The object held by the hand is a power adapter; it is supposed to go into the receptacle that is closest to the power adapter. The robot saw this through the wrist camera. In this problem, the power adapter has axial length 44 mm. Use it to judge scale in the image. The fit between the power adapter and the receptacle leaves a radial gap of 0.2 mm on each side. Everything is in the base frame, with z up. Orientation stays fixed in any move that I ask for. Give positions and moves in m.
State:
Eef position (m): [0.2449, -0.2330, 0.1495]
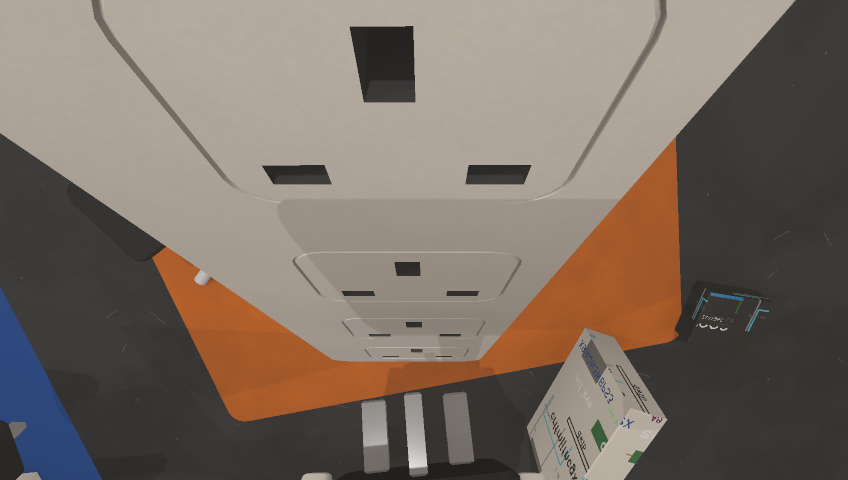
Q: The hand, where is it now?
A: [0.2449, -0.2330, 0.1495]

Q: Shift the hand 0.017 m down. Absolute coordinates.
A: [0.2449, -0.2330, 0.1325]
